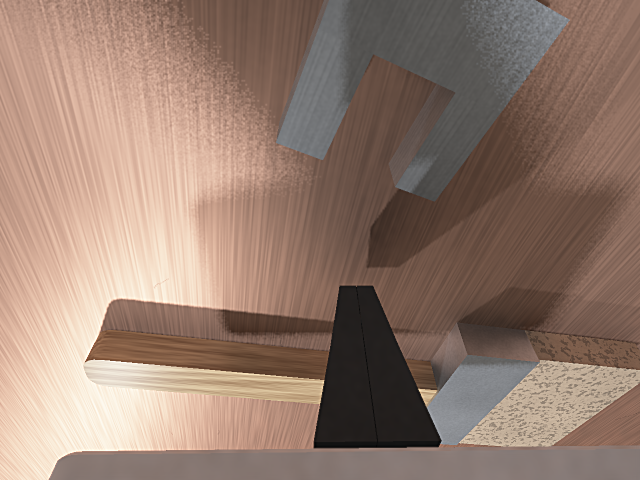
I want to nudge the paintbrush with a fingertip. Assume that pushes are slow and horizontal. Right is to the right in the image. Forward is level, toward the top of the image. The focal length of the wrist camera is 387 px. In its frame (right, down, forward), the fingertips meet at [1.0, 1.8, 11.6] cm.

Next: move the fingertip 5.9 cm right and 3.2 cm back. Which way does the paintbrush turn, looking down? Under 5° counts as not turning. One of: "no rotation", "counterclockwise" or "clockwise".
clockwise

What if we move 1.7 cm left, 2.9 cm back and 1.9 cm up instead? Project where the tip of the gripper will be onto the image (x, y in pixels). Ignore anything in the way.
[297, 410]

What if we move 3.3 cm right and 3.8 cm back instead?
[439, 369]

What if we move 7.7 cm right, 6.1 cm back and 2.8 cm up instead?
[573, 478]
